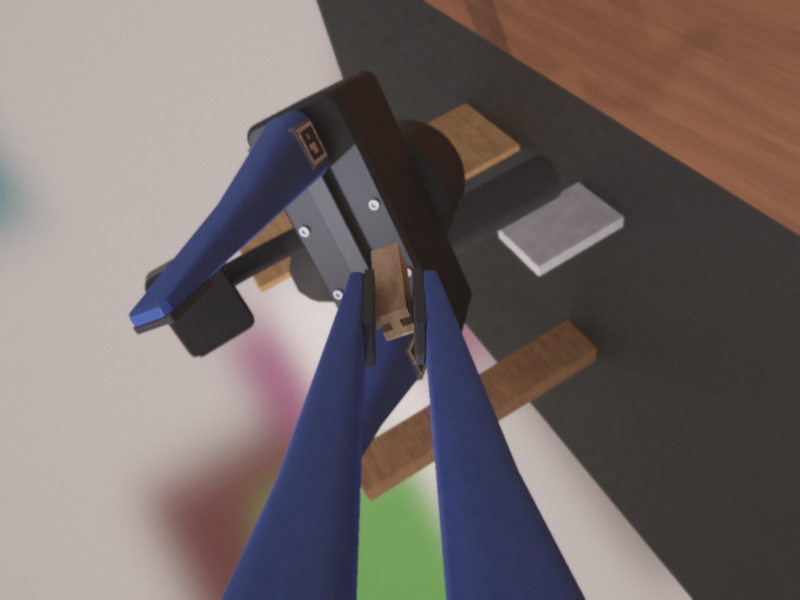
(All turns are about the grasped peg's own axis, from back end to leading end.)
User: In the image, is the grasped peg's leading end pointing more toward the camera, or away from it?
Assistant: Away

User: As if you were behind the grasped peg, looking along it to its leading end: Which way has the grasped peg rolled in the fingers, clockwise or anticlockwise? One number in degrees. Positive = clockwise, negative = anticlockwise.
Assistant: -19

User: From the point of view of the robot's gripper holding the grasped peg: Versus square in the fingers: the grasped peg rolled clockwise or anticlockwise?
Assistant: Anticlockwise

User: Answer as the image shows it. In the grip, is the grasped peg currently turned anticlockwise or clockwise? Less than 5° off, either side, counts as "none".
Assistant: Anticlockwise

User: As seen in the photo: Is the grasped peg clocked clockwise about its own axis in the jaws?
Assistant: No
